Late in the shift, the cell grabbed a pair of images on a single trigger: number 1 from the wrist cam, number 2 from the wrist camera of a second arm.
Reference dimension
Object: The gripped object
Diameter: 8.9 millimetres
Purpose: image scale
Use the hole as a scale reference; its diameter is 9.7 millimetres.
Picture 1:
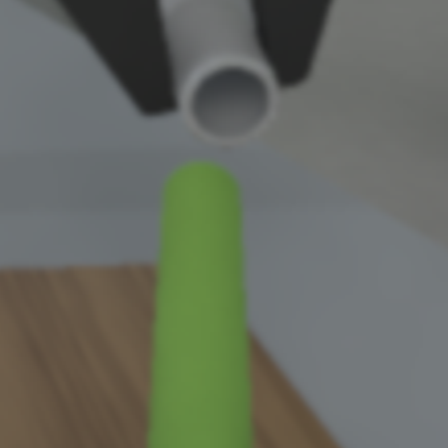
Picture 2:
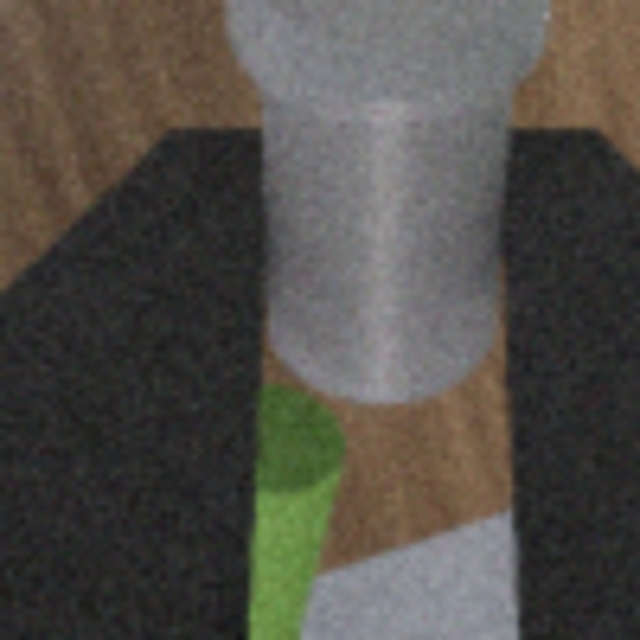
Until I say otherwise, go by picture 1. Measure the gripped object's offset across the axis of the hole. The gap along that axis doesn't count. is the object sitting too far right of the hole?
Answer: no

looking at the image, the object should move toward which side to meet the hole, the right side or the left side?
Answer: the right side

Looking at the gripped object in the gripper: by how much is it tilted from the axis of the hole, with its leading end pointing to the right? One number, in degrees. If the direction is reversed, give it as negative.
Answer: 8

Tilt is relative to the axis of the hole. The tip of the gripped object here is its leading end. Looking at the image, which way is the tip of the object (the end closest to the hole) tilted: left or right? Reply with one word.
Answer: right

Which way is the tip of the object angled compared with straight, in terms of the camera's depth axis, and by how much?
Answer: Away from the camera, 4°

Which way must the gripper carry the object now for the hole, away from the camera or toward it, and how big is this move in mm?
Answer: Toward the camera, 2 mm.

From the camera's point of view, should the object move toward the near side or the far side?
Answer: Toward the near side.
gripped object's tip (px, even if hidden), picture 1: (201, 191)
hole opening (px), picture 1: (230, 103)
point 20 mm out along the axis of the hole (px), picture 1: (262, 183)
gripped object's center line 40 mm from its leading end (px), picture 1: (200, 406)
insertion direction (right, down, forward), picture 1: [-0.15, -0.39, 0.91]
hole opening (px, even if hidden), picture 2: (381, 322)
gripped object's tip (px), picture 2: (273, 425)
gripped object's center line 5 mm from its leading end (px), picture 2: (263, 476)
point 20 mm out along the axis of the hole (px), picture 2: (377, 532)
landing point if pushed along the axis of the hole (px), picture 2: (268, 276)
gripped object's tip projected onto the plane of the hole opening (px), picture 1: (185, 137)
